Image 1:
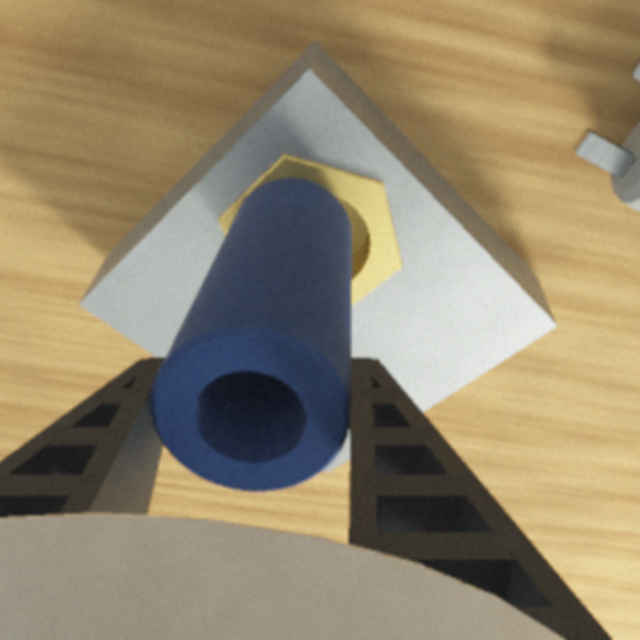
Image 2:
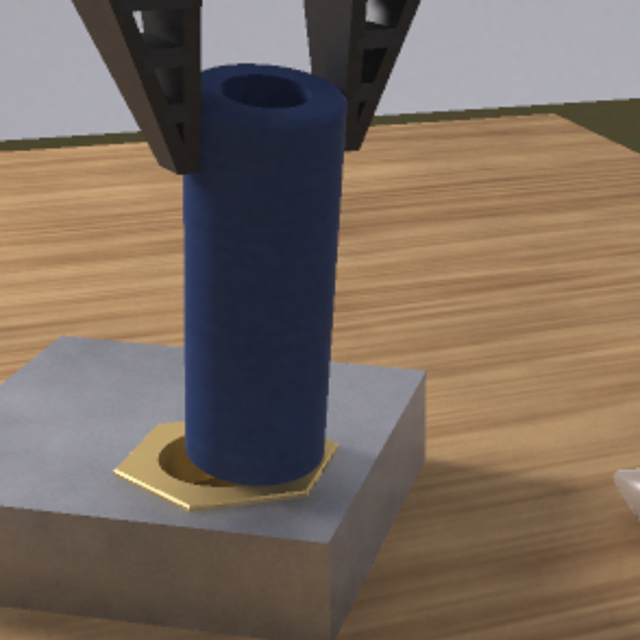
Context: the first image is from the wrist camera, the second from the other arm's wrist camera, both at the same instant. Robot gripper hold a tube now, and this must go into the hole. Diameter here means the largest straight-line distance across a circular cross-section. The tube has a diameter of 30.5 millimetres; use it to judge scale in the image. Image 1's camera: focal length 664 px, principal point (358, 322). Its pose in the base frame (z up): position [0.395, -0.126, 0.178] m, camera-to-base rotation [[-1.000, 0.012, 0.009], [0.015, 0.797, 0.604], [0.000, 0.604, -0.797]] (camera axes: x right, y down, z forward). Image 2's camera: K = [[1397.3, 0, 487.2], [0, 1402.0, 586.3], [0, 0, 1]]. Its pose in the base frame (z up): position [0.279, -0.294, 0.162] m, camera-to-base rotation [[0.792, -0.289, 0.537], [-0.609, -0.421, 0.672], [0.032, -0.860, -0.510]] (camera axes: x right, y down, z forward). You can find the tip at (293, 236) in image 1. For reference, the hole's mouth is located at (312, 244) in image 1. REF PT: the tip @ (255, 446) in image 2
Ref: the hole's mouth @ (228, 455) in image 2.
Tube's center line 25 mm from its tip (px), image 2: (258, 346)
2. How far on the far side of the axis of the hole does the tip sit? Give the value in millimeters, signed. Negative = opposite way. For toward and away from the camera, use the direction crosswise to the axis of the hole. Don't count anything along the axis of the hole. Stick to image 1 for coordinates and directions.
-3.1
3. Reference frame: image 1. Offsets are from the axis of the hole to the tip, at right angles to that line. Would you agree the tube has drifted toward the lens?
Yes
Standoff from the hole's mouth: 2.7 mm
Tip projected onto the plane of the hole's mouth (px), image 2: (256, 457)
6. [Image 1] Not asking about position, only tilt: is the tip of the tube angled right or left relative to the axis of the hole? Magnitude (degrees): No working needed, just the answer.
Right, 1°
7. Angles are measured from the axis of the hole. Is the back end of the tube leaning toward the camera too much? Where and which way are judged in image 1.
Yes
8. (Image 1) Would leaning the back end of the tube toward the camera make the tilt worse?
Yes
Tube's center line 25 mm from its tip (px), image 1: (283, 275)
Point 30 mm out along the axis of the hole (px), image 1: (305, 311)
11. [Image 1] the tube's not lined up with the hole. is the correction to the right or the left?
to the right
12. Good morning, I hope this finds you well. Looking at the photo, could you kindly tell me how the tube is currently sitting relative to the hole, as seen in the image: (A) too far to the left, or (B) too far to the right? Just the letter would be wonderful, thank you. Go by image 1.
A
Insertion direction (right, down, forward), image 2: [-0.03, 0.86, 0.51]
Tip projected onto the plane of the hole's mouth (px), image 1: (293, 231)
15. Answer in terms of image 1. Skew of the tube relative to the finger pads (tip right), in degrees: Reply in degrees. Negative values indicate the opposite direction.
0
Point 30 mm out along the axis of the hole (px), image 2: (220, 327)
